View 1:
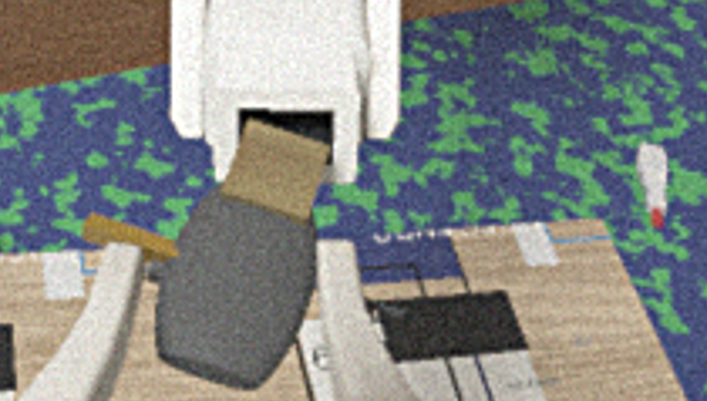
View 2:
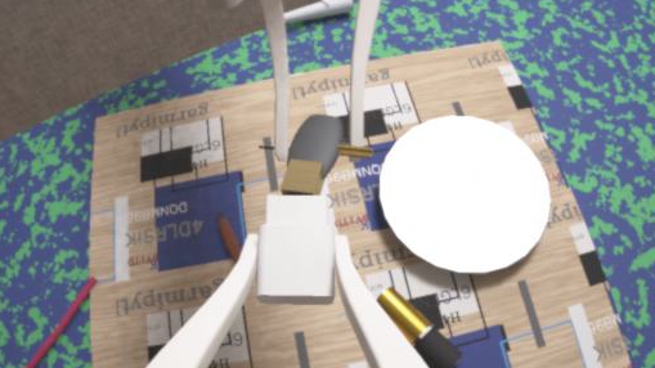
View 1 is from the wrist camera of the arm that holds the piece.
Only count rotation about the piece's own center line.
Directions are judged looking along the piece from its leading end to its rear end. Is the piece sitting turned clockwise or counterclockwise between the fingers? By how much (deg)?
10° counterclockwise
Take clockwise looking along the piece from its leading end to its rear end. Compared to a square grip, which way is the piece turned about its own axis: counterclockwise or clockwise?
Counterclockwise
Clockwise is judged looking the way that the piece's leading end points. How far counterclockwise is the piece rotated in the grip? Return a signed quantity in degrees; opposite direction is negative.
-10
